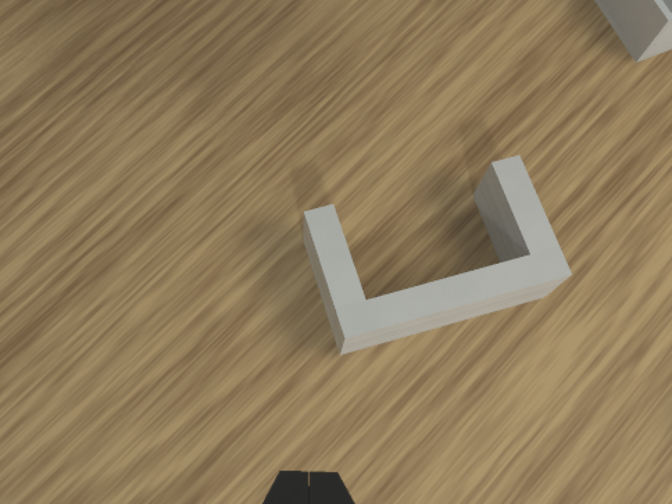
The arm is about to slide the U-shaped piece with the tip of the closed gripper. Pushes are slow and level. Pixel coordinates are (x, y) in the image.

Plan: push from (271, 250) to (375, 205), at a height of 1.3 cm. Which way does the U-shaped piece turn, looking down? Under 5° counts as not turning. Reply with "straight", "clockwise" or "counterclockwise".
clockwise
